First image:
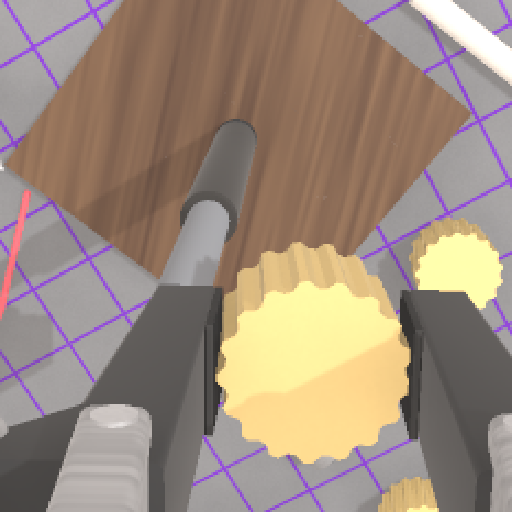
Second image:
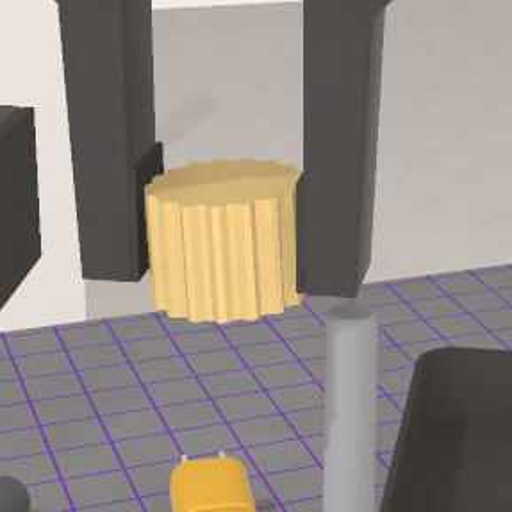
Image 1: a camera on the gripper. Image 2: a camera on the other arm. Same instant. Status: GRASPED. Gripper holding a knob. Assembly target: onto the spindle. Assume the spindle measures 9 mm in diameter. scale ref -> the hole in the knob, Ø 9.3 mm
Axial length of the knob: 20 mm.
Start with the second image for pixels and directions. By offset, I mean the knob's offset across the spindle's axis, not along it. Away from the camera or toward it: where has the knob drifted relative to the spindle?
Away from it
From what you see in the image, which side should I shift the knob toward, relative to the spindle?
The right
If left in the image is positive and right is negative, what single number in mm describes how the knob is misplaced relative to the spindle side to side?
+20.2 mm
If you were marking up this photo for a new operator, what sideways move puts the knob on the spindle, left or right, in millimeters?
Right, 20.2 mm
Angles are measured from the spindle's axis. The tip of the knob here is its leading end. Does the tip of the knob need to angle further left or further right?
Further left
